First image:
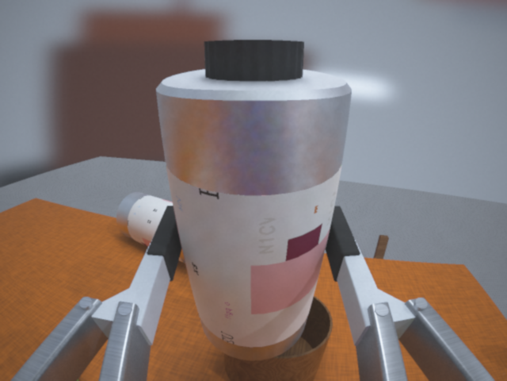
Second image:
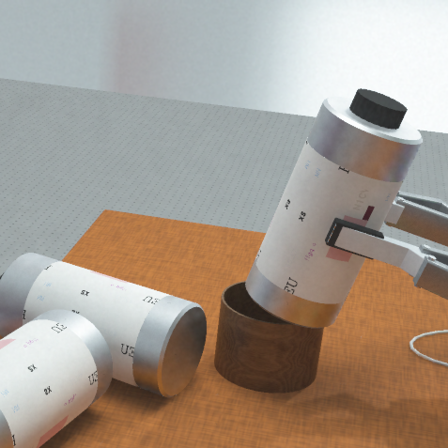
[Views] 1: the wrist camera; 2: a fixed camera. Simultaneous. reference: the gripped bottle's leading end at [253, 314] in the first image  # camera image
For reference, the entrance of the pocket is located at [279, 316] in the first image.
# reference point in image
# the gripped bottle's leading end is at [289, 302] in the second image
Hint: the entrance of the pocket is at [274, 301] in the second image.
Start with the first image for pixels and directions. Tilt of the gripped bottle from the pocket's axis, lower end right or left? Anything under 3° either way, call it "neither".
neither
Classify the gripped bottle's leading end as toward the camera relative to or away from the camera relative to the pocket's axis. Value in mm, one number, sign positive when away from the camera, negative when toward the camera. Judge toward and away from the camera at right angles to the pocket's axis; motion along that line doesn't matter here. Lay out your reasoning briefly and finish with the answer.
The first image: lower end at [253, 314], pocket at [279, 316]
The second image: lower end at [289, 302], pocket at [274, 301]
Let g be the gap along the axis, d the offset away from the first image's camera, and s the offset to the right in the first image
s ≈ -16.6 mm
In the first image it looks -1.6 mm out along the axis: 0.73 g + 0.68 d + 0.04 s = -1.6
In the second image it looks 10.5 mm across the axis (right is positive): -1.0 d - 0.03 s = 10.5
Solving: g = 8.0 mm, d = -10.0 mm
So: -10.0
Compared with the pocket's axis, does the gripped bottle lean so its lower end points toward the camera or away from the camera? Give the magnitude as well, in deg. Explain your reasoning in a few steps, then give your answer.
If it were straight, the gripped bottle would be seen about 47° from end-on
It's seen about 32° from end-on
Its tail end leans 47 - 32 = 15° toward the camera, so its lower end points away from the camera
So: away, 15°
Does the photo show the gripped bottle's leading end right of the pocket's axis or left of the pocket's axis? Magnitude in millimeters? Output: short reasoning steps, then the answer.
Lower end at [253, 314], pocket at [279, 316]
Gap along the axis ≈ 8.0 mm
Pushed straight in, it lands at [252, 323]
Its miss has a component of 25.3 px left
Scale that way ≈ 1.52 px/mm
Offset = 25.3 / 1.52 = 16.6 mm
So: left, 16.6 mm
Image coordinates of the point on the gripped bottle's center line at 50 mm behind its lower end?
[253, 261]
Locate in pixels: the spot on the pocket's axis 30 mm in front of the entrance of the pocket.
[284, 281]
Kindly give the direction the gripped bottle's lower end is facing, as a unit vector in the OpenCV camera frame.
[0.00, 0.85, 0.52]
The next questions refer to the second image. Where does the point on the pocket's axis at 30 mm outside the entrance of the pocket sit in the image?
[279, 261]
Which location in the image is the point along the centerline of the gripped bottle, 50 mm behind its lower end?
[318, 238]
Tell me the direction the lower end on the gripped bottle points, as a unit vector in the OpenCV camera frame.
[-0.31, 0.84, 0.44]
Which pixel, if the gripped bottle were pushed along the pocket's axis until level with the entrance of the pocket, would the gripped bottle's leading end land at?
[288, 312]
